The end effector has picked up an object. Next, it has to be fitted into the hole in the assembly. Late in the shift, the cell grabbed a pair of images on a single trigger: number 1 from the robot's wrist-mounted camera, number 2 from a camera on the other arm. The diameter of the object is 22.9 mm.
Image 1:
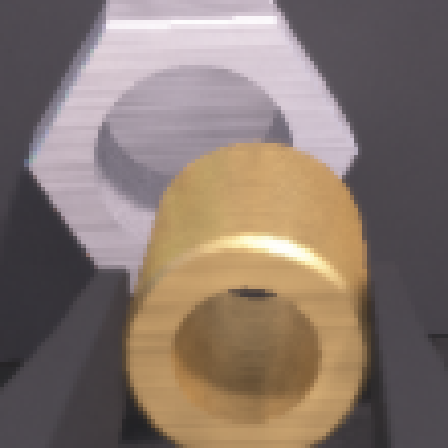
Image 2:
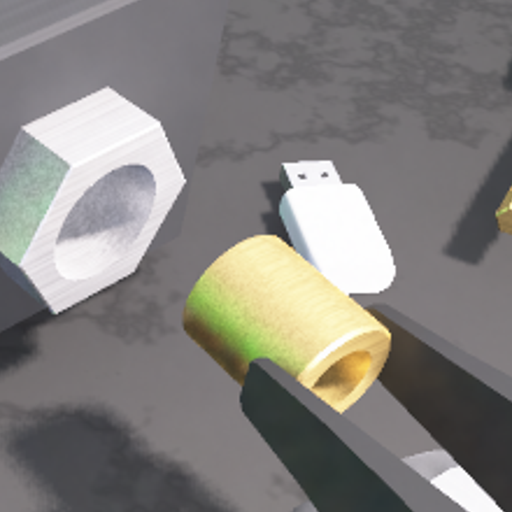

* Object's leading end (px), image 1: (257, 241)
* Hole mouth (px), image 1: (195, 160)
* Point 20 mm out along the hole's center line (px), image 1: (199, 221)
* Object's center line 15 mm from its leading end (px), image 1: (251, 302)
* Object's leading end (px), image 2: (234, 288)
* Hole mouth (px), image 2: (105, 223)
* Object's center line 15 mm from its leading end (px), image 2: (292, 340)
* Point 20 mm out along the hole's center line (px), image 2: (181, 281)
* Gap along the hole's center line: 26.9 mm
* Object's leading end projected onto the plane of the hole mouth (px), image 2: (130, 210)
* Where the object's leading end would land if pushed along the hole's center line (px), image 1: (244, 157)
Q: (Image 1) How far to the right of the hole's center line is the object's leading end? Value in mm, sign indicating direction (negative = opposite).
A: 6.1
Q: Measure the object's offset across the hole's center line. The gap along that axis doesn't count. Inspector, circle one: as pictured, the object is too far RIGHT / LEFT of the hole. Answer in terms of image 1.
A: Right
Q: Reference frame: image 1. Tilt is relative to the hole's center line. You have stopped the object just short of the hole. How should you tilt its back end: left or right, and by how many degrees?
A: Right, 6°
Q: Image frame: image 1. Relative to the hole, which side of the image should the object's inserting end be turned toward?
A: Left
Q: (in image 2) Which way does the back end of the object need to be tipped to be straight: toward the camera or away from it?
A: The back end needs to be tipped away from the camera.
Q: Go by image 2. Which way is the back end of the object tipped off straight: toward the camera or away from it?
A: The back end is tipped toward the camera.
